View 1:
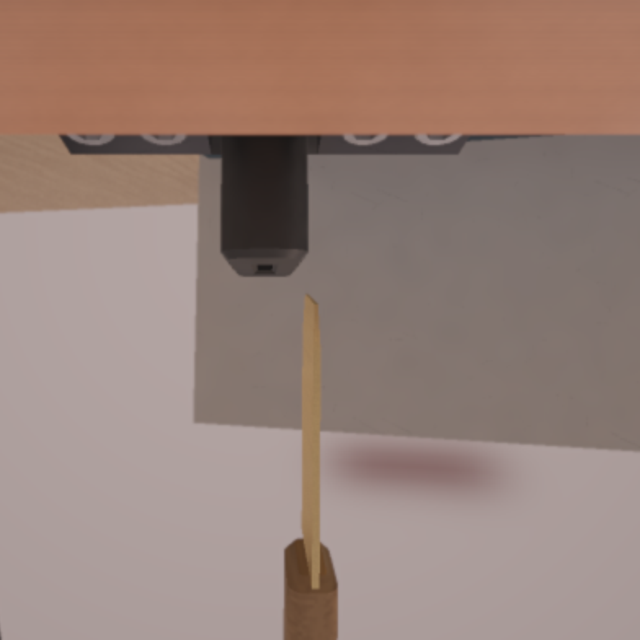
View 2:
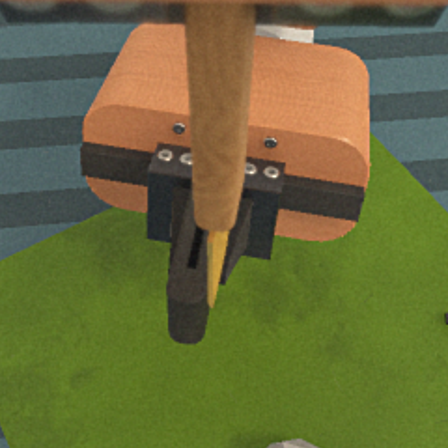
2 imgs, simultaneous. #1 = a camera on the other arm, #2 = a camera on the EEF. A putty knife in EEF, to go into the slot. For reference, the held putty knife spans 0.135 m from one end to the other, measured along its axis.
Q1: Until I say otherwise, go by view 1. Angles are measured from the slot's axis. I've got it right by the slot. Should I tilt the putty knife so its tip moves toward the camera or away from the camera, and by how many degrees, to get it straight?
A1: Tip away from the camera, 7°
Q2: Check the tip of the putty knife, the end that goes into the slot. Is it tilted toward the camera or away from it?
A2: Toward the camera
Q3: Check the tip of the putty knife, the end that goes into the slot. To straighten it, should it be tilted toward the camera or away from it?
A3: Away from it
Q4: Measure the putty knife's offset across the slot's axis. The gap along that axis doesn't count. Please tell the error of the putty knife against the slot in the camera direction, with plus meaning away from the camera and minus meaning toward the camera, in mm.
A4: +16 mm
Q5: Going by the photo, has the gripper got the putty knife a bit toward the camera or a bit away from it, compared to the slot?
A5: A bit away from the camera, 16 mm.
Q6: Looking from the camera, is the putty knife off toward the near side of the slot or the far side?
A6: Far side
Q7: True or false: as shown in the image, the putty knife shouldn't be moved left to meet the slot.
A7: False
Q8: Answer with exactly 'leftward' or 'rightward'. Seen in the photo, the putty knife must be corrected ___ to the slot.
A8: leftward
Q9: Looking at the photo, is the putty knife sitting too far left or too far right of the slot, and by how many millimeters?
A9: Too far right, 8 mm
